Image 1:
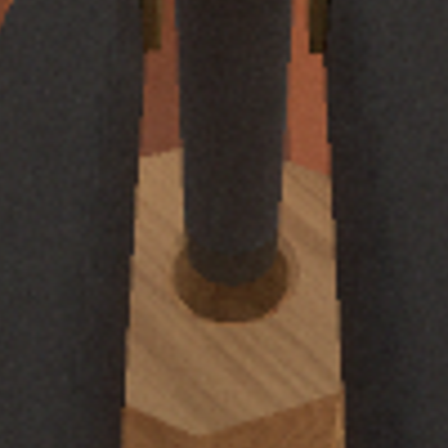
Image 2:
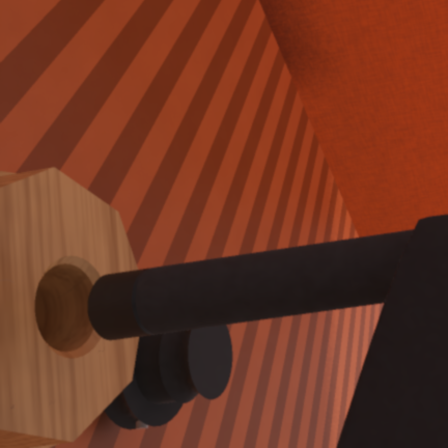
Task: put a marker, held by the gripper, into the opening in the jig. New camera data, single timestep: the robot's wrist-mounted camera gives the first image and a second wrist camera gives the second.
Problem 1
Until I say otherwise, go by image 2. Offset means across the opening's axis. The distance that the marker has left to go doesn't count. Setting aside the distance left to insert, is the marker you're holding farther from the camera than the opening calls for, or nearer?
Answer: Nearer
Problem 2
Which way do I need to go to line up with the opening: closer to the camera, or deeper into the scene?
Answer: Deeper into the scene.
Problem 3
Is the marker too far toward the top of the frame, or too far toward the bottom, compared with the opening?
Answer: Too far toward the bottom
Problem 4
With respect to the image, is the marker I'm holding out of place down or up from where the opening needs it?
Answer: down
